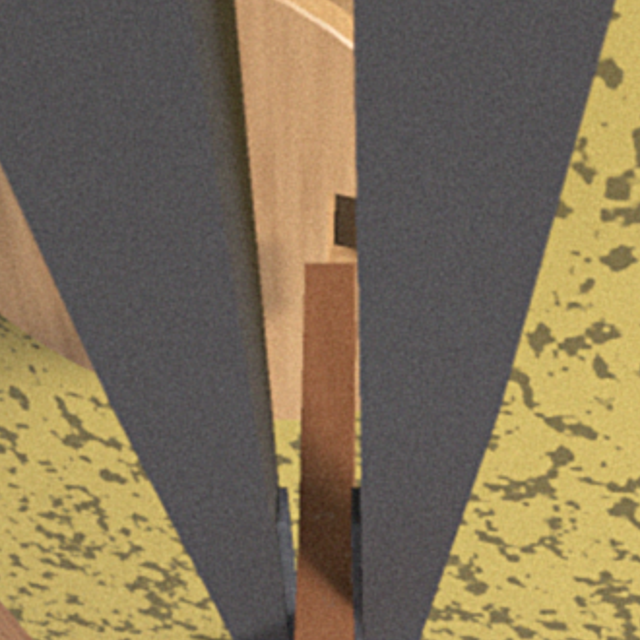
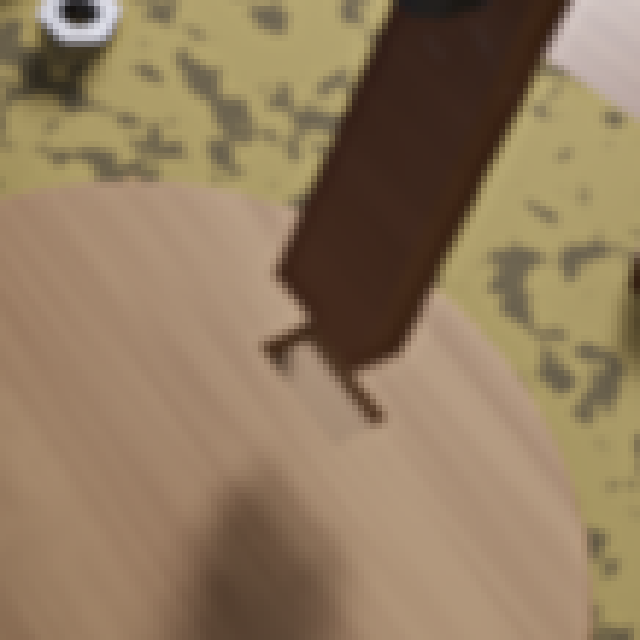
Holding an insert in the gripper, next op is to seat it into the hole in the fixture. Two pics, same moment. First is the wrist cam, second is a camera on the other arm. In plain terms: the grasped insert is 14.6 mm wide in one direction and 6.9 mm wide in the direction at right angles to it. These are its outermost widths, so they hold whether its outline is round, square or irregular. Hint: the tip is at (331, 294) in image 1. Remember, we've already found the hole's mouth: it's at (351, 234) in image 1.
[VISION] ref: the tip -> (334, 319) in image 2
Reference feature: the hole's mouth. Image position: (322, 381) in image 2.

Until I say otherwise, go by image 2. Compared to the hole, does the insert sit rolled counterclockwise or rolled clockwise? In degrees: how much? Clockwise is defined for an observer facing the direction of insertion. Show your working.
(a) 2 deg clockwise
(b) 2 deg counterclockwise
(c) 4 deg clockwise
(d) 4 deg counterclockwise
Across its tip, its midline runs from (297, 274) to (371, 364)
Matched to the hole, that would run from (299, 274) to (370, 365)
So it's rolled about 2° counterclockwise
So: b
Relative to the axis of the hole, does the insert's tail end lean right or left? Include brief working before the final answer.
Tip at (334, 319)
30 mm back along its center line: (425, 119)
If it were straight, that would be at (368, 136)
The difference has a component of 53.9 px right
At about 10.12 px/mm, that's 53.9 / 10.12 = 5.3 mm
Its tail end leans asin(5.3 / 30) = 10° that way, so its tip points left
So: right
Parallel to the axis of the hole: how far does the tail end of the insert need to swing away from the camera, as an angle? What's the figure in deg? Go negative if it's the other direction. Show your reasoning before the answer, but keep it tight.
Tip at (334, 319)
30 mm back along its center line: (425, 119)
If it were straight, that would be at (368, 136)
The difference has a component of 34.5 px away from the camera
At about 7.63 px/mm, that's 34.5 / 7.63 = 4.5 mm
Its tail end leans asin(4.5 / 30) = 9° that way, so its tip points towards the camera
So: -9
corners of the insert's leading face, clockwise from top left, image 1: (310, 262), (350, 262), (351, 324), (313, 324)
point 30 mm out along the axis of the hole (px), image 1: (298, 398)
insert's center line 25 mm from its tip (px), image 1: (329, 443)
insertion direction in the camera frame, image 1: [0.23, -0.87, 0.43]
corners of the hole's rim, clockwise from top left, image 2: (258, 345), (310, 319), (388, 418), (335, 446)
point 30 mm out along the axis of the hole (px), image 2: (354, 209)
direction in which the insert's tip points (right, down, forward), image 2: [-0.27, 0.80, 0.54]
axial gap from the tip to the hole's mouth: 11.5 mm
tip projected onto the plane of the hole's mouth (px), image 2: (322, 381)
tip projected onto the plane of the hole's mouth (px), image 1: (350, 234)
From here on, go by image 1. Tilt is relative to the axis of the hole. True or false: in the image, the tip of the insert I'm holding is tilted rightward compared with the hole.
False
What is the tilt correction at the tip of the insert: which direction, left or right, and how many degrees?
Right, 13°
